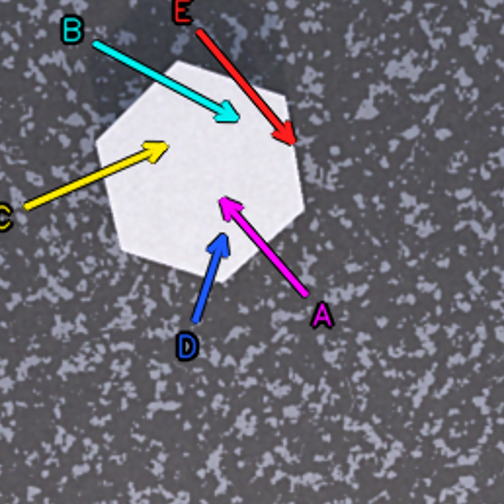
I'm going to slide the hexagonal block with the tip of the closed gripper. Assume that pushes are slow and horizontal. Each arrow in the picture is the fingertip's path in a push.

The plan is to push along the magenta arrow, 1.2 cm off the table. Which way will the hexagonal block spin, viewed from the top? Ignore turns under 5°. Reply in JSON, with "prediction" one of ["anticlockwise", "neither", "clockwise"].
{"prediction": "neither"}
